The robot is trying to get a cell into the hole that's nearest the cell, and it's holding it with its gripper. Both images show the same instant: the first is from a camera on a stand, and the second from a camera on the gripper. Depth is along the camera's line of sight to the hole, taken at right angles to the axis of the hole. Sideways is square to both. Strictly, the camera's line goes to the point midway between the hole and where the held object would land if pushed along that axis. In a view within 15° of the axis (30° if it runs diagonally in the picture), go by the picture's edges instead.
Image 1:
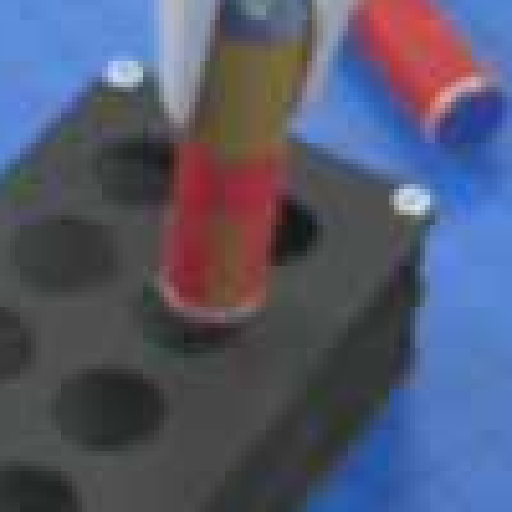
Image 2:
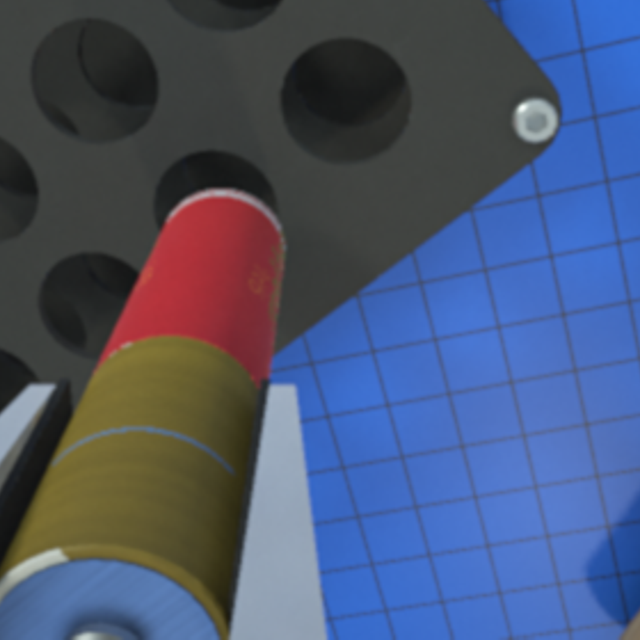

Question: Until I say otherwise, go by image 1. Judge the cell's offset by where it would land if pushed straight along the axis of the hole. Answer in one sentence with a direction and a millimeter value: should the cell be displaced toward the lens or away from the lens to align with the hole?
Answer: It should be displaced 1.1 mm away from the lens.
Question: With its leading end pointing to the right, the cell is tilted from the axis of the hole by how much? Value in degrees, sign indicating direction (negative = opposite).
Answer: -3
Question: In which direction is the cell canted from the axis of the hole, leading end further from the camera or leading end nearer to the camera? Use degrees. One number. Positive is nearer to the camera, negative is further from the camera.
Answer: 1
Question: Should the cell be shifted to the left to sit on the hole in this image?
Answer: Yes
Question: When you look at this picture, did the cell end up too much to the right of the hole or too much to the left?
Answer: right
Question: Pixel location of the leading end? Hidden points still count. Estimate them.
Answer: (211, 287)
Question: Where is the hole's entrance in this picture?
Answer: (191, 314)
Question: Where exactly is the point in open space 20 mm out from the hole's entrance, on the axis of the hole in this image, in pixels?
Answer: (196, 234)
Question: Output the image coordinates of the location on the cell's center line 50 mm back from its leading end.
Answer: (245, 74)
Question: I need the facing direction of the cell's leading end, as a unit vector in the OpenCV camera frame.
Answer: [-0.16, 0.83, 0.54]
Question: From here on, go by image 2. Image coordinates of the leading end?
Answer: (223, 245)
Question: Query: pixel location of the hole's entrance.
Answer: (215, 209)
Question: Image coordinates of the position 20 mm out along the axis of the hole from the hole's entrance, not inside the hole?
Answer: (185, 269)
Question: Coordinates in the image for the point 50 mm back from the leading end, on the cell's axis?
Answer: (150, 496)
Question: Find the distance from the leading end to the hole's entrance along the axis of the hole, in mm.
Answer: 8.2 mm
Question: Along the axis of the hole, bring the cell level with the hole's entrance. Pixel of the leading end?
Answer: (233, 223)
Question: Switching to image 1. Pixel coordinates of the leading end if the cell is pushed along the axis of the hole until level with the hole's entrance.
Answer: (209, 320)
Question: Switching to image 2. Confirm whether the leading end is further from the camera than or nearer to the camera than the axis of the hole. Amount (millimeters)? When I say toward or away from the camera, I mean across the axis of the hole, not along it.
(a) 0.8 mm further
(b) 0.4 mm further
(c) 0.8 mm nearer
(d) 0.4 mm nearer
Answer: a
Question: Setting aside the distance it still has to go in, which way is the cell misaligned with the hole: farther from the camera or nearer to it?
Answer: Farther
